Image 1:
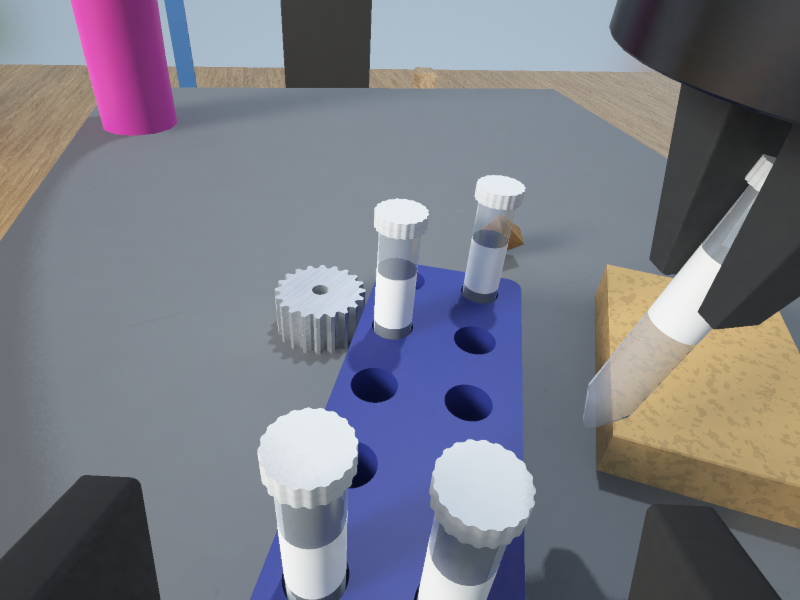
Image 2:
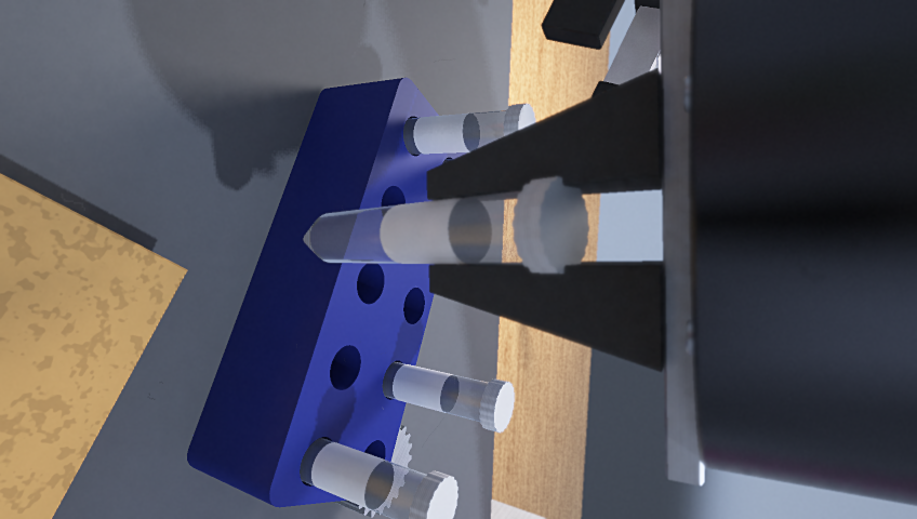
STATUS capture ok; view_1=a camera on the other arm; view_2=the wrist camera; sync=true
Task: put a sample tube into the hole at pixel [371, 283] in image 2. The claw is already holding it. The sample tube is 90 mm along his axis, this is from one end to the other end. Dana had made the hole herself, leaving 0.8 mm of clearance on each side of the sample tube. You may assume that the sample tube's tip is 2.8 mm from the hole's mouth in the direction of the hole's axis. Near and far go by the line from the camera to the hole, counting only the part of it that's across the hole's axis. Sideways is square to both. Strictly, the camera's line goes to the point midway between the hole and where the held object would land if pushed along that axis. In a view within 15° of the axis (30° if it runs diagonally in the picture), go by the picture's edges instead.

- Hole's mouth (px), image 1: (468, 402)
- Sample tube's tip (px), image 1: (587, 424)
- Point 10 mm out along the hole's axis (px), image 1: (473, 381)
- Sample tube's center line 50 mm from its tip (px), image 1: (687, 310)
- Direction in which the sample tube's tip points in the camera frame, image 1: [-0.30, 0.75, 0.60]
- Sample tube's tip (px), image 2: (308, 239)
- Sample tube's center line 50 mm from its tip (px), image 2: (418, 233)
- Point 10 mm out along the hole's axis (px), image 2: (392, 285)
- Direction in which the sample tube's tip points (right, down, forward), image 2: [-0.74, 0.00, 0.67]
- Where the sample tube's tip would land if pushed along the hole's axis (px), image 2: (302, 238)
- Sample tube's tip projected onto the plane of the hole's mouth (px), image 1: (585, 429)
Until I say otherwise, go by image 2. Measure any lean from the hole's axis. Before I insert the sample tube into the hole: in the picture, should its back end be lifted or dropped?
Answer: Dropped
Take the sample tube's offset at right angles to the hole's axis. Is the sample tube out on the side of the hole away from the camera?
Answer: No
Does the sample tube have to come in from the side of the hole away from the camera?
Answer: No
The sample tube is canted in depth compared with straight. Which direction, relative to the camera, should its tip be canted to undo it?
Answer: Toward the camera
